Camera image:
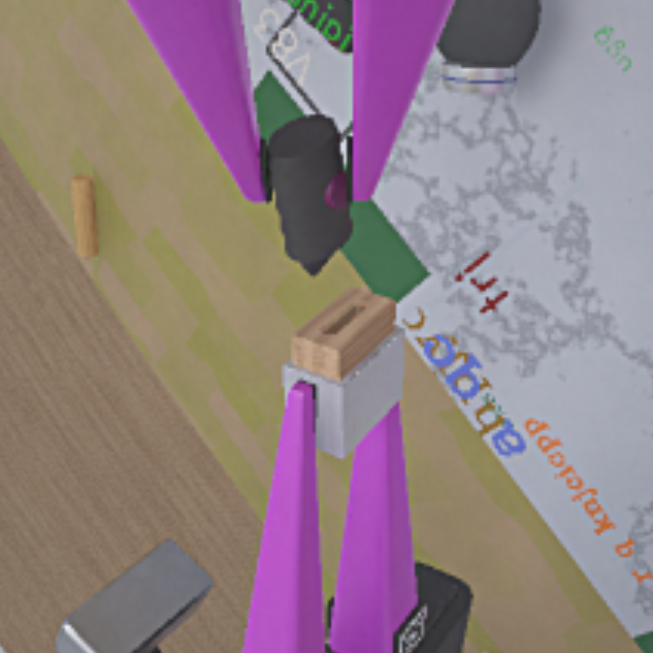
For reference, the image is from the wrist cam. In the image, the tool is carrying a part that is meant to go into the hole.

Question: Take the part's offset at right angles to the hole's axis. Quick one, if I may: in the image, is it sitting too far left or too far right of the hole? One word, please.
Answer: left
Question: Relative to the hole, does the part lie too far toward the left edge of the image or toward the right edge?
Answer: It lies too far toward the left edge.
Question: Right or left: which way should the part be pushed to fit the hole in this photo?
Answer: It should be pushed to the right.
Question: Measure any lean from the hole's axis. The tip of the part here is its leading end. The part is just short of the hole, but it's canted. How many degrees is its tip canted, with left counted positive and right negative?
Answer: -6.6°
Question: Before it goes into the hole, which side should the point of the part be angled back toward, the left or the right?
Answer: It should be angled back toward the left.
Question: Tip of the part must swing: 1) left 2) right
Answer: 1
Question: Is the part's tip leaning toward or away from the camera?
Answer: It's leaning away from the camera.
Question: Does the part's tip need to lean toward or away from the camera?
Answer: It needs to lean toward the camera.
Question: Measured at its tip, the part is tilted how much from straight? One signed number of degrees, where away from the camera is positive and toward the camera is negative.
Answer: +9.7°
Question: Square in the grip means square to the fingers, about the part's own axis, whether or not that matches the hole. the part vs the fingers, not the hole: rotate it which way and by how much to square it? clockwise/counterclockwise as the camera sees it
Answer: counterclockwise, 28.3°
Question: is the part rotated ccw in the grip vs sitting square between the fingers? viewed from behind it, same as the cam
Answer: no
